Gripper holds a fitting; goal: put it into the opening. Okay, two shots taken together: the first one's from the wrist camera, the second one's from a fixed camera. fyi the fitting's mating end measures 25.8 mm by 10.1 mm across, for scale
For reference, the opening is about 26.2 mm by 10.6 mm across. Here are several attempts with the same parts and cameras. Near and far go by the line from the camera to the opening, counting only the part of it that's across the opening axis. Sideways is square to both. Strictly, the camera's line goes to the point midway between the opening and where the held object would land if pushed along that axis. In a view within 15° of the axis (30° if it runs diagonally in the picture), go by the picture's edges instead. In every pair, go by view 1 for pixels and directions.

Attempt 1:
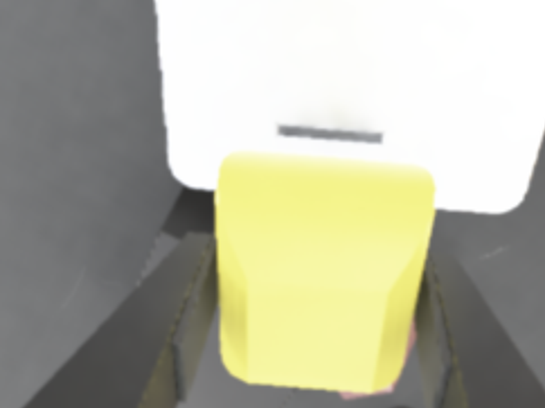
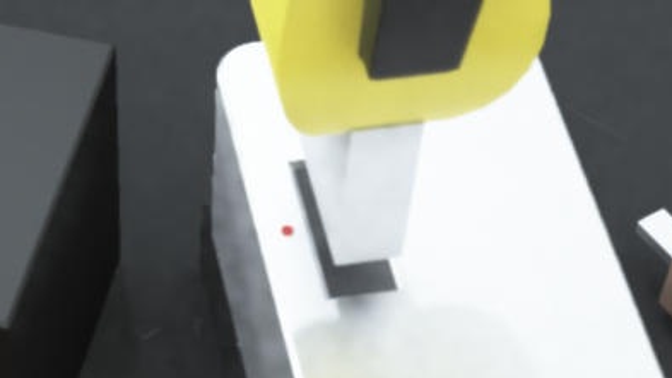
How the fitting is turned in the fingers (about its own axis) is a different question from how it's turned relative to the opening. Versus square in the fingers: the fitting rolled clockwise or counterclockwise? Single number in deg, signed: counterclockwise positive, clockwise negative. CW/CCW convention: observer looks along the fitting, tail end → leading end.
0
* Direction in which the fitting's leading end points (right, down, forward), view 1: [0.06, -0.60, 0.80]

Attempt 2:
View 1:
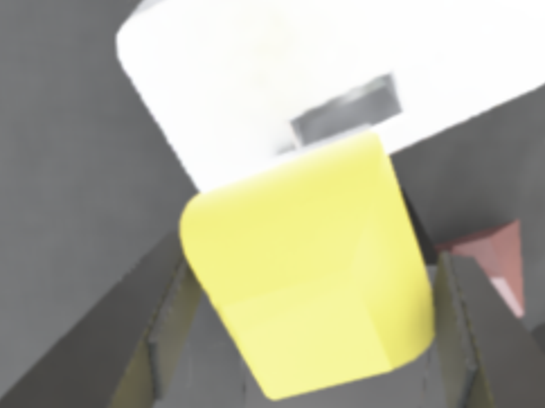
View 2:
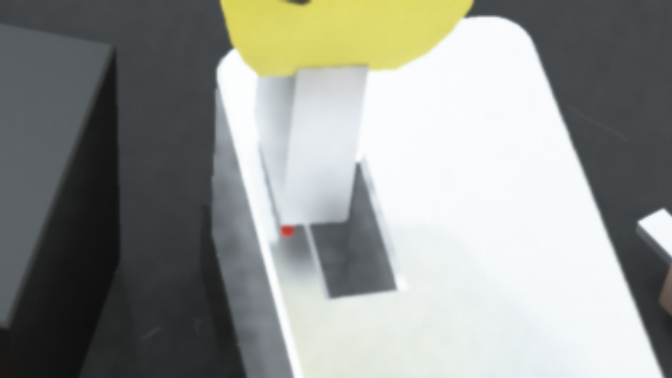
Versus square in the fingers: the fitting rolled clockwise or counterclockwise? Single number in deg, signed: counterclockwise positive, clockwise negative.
25
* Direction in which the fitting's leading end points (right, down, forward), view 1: [0.06, -0.60, 0.80]

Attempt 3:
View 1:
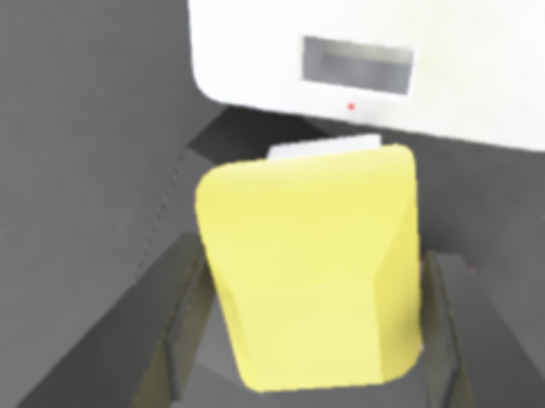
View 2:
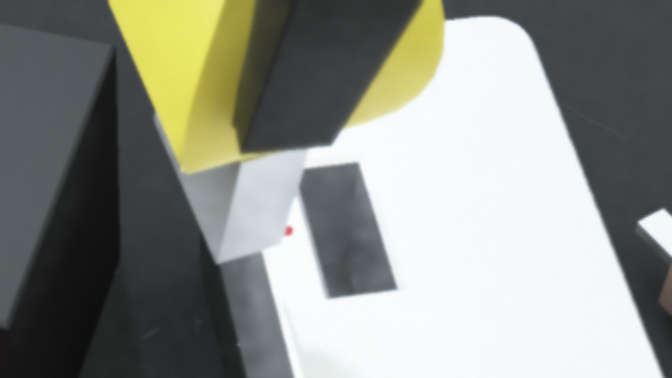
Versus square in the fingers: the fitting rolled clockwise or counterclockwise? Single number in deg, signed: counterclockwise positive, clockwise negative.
12
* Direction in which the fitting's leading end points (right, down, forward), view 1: [0.06, -0.60, 0.80]

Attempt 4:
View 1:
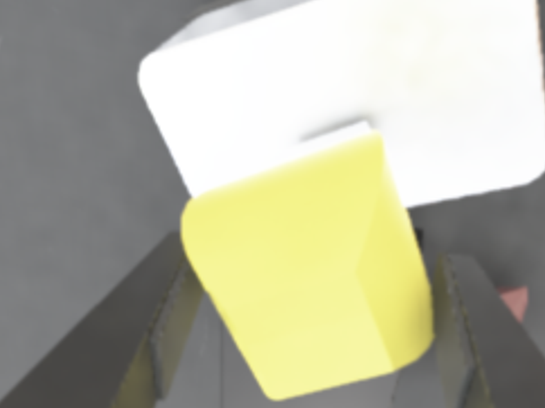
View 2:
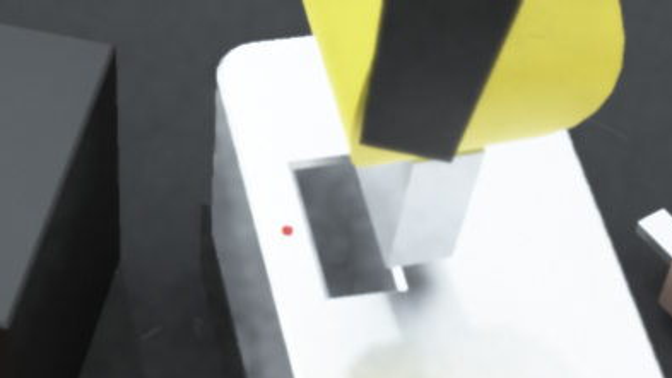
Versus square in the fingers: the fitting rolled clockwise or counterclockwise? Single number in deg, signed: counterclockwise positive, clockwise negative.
24
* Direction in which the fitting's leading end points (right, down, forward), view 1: [0.04, -0.61, 0.79]
